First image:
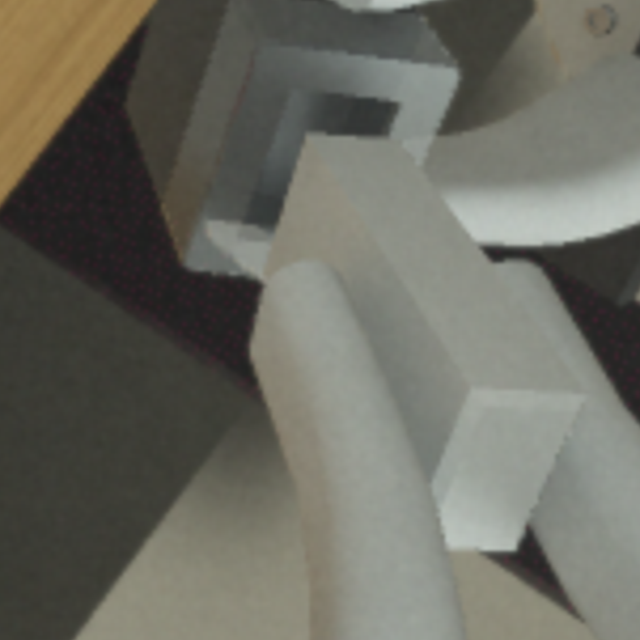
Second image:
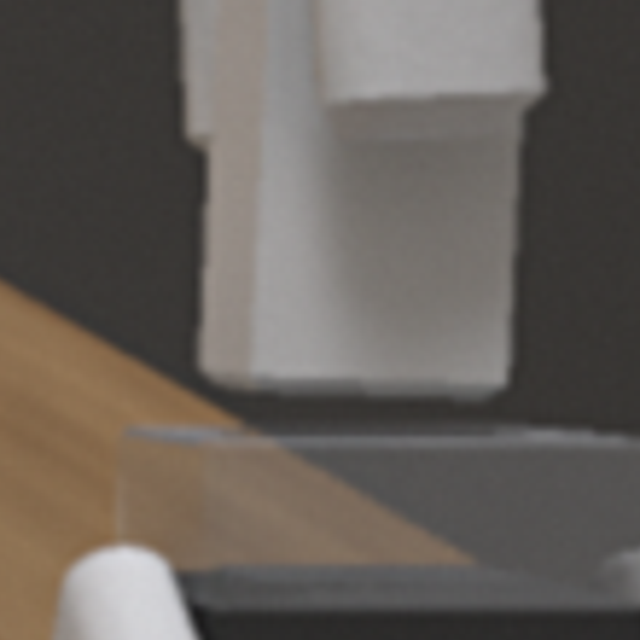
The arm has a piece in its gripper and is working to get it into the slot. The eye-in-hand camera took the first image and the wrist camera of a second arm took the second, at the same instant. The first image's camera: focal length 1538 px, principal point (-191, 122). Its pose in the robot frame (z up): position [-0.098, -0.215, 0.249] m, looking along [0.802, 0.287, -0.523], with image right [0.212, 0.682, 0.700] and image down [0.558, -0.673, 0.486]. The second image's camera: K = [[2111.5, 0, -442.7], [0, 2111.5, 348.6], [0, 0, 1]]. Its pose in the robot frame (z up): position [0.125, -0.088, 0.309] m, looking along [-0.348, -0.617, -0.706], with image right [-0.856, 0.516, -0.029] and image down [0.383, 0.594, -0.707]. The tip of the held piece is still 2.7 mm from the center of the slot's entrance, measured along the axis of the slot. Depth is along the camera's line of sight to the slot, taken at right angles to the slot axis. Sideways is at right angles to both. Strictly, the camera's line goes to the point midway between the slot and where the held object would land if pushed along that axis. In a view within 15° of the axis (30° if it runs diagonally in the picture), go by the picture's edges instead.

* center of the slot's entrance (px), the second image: (369, 433)
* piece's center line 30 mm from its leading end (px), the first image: (454, 409)

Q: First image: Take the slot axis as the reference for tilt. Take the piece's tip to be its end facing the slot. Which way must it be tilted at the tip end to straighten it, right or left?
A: right

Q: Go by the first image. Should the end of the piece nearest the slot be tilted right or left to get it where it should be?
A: right
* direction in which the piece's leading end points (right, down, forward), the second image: [-0.04, 1.00, 0.04]
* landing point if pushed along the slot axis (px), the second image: (347, 433)
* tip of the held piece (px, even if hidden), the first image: (326, 202)
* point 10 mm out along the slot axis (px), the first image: (348, 233)
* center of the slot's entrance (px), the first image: (317, 172)
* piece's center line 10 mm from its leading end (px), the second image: (355, 233)
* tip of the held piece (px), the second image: (348, 390)
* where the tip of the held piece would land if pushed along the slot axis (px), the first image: (317, 186)

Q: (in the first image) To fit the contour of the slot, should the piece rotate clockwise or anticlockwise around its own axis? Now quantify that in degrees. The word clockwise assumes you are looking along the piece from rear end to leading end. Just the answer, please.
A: clockwise, 2.3°
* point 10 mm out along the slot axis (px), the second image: (369, 277)

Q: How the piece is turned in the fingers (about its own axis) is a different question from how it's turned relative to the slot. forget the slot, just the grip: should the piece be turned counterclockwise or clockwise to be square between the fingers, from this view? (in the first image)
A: counterclockwise
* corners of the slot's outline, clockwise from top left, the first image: (292, 87), (402, 102), (340, 251), (236, 239)
